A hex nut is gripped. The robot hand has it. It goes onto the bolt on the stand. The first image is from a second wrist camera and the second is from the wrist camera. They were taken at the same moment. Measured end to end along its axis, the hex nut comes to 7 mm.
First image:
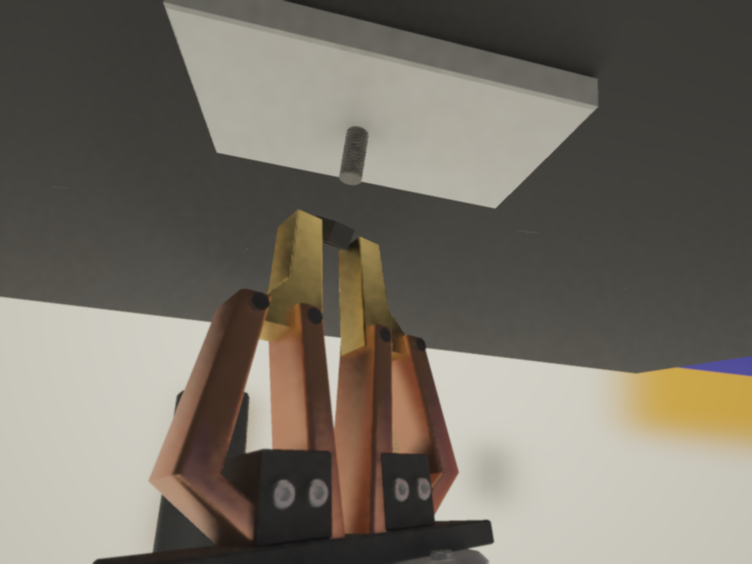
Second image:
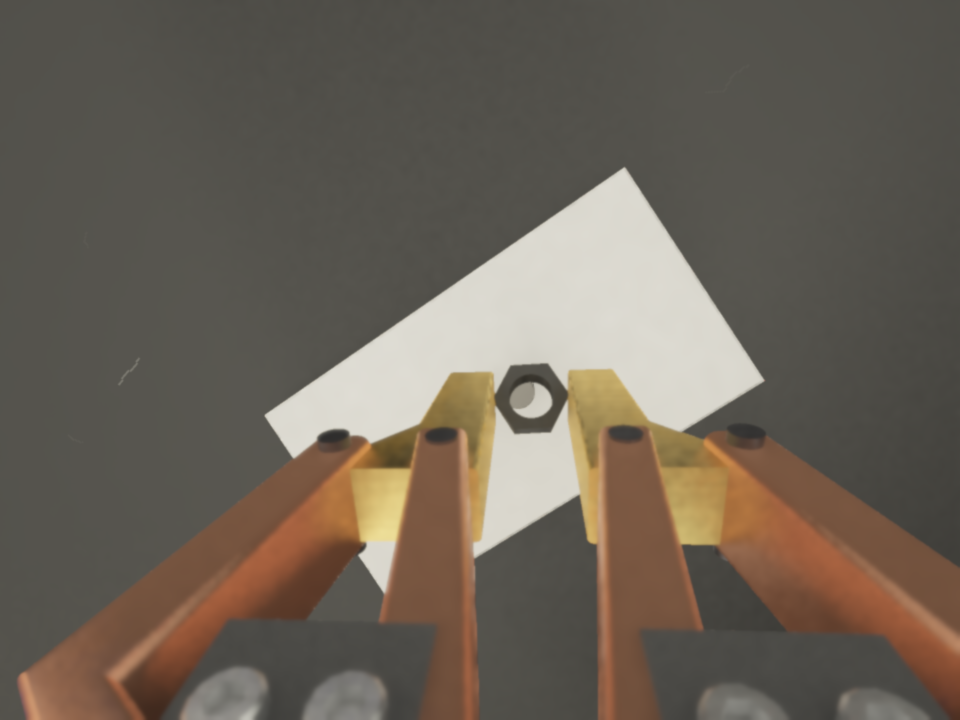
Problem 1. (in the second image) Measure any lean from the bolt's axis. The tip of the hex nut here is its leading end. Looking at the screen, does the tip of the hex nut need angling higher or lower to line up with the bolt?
Higher

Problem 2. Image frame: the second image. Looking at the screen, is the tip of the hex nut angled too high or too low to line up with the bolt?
Too low

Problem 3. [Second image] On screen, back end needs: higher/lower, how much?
Lower, 20°

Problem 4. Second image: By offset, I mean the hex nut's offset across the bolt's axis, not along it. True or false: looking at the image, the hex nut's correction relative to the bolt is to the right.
False

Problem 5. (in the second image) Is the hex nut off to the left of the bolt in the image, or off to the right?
It's off to the right.

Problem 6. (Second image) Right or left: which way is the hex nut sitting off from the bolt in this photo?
right
